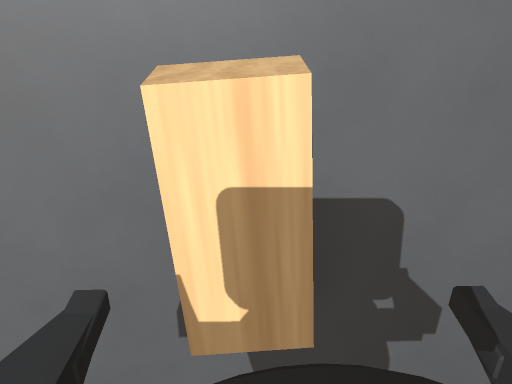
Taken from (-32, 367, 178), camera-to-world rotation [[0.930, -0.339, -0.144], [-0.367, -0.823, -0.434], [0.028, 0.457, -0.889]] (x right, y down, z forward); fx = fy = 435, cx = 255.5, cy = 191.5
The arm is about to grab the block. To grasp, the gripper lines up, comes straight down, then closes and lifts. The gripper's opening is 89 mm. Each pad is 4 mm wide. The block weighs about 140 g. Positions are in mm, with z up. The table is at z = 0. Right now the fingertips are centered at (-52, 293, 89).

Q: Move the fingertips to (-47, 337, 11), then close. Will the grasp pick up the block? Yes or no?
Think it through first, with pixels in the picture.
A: Open fingertips: (118, 68) and (354, 69)
Their height above the table: 11 mm
Way in: clear.
The fingers overlap it by 23 mm from their tips.
Width at the pads: 56 mm
Once gripped, the pads press on it head-on.
Weight: about 140 g
Center of mass: (241, 216), 62 mm horizontally from the middle of where it's gripped
The pads can hold that.
Answer: Yes

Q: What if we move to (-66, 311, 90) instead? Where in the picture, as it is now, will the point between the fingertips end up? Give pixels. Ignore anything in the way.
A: (202, 262)

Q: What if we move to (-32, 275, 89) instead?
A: (373, 321)

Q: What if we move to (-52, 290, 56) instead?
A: (276, 236)

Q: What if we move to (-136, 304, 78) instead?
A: (3, 330)

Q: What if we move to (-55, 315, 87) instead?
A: (237, 226)

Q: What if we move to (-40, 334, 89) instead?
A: (269, 143)

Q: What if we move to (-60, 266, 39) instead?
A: (275, 266)

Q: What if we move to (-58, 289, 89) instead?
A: (263, 313)
